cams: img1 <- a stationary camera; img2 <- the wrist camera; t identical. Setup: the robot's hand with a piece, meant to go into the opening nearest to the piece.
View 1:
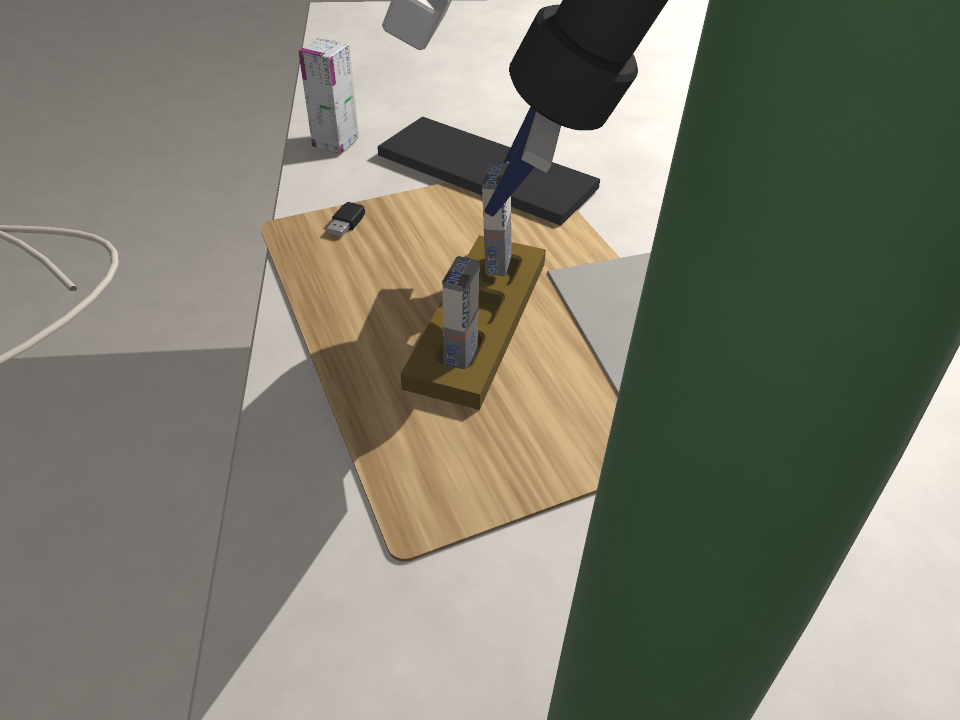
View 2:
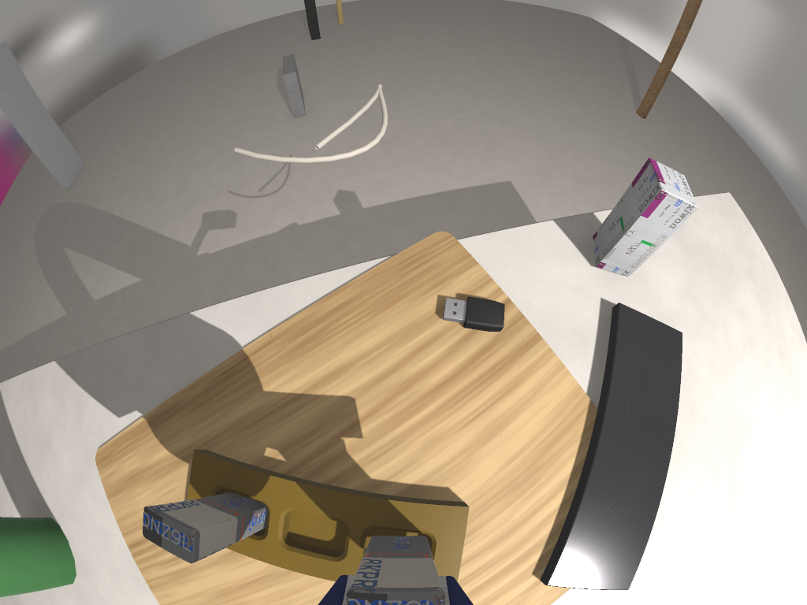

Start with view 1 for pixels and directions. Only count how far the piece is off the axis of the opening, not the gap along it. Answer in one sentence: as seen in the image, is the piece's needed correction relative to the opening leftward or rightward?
Its needed correction is rightward.
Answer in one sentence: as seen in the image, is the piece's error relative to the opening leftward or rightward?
Its error is leftward.
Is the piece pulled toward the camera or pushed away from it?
pushed
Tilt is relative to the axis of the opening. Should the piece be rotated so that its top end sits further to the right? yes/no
yes
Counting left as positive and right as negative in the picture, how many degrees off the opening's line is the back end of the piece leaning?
3°
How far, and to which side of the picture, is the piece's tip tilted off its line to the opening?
3° to the right
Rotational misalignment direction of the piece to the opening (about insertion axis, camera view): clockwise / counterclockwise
counterclockwise
